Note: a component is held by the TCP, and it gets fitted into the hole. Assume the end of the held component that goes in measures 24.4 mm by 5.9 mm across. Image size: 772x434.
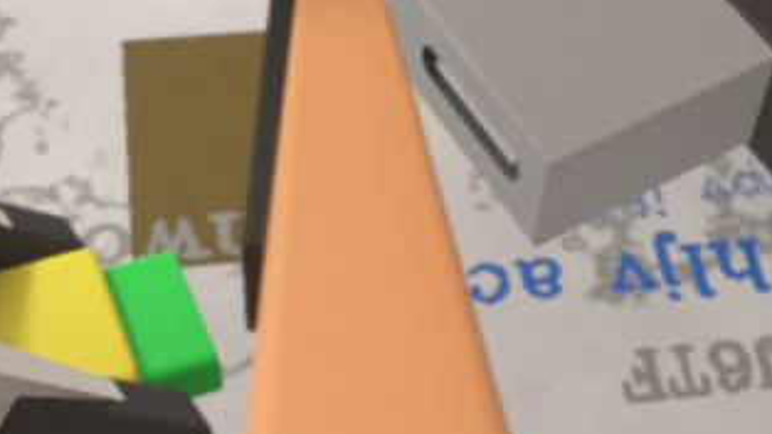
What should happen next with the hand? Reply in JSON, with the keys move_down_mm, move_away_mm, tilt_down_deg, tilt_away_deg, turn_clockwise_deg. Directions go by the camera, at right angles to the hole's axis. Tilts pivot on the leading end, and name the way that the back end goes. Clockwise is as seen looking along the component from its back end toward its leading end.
{"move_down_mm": -9.3, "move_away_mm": 0.4, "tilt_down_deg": 9, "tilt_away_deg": -5, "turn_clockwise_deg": 17}
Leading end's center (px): [197, 317]
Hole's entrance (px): [469, 112]
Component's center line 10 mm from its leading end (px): [120, 339]
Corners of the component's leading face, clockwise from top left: [170, 242], [221, 362], [225, 398], [175, 276]
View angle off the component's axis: 83°
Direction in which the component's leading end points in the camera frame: [0.93, -0.22, 0.29]
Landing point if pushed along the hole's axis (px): [499, 173]
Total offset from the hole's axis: 9.3 mm
